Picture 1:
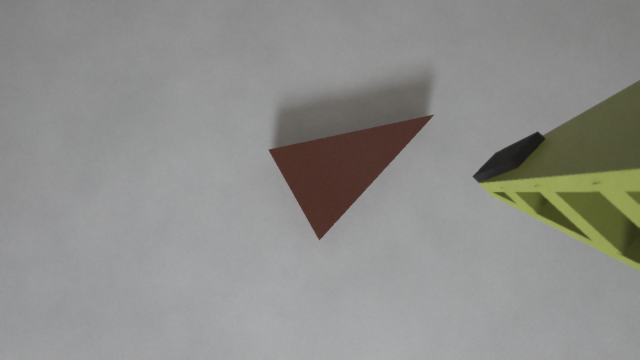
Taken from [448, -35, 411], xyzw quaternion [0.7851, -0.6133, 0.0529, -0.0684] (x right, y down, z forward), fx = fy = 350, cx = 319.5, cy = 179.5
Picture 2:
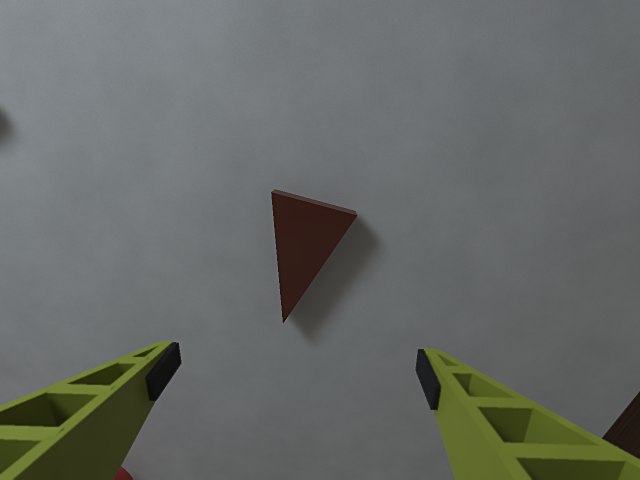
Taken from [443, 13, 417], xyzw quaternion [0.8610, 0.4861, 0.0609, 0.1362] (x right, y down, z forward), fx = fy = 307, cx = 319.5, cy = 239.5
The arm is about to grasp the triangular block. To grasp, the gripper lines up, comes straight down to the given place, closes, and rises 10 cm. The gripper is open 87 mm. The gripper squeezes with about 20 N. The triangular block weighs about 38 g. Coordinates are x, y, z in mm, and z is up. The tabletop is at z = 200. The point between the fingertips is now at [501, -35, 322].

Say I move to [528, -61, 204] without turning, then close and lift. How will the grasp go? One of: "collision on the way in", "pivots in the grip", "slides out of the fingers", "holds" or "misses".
holds
